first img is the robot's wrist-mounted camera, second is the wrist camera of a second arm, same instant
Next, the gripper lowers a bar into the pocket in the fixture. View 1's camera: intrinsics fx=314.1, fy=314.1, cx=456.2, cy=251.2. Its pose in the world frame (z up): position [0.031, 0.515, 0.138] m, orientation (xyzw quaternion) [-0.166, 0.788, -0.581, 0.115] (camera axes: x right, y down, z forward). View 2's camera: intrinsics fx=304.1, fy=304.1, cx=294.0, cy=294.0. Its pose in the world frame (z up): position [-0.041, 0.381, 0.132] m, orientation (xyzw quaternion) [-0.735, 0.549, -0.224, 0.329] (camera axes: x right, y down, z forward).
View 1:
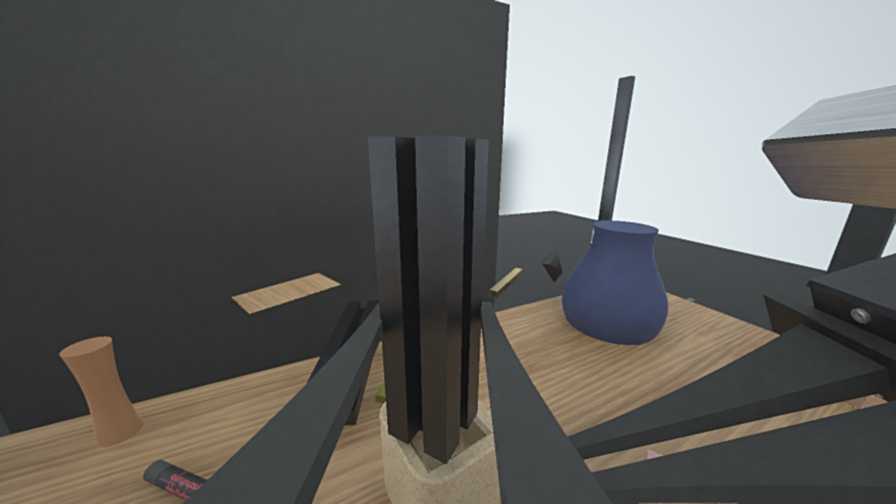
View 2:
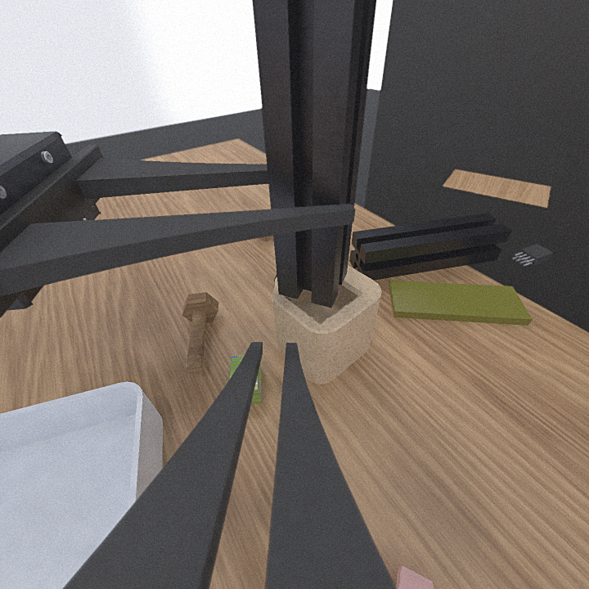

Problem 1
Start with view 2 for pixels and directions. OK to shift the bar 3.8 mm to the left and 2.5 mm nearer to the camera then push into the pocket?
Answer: No. That move goes the wrong way. Twist the bar 27° clockwise, as seen from its top. Shift the bar 3.8 mm to the right and 2.5 mm nearer to the camera. Then push it straight in.
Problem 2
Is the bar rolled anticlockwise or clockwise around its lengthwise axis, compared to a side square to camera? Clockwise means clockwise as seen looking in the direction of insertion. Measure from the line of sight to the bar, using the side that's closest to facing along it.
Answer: clockwise
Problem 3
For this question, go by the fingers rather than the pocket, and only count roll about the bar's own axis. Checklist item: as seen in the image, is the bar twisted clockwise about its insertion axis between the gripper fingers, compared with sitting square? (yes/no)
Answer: Yes
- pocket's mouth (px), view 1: x=441, y=424
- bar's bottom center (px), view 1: x=434, y=423
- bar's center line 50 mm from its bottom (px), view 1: x=433, y=327
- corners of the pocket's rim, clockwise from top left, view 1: x=398, y=418, x=450, y=392, x=486, y=431, x=430, y=467
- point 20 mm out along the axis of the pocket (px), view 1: x=441, y=390
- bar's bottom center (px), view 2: x=313, y=283
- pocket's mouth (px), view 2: x=320, y=292
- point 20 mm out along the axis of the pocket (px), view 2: x=321, y=264
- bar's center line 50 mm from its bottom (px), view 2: x=315, y=199
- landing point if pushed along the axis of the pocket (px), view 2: x=313, y=289
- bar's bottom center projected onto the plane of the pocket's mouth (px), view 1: x=434, y=430
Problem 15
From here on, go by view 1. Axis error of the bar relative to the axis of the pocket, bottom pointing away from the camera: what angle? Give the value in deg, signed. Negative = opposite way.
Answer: 0
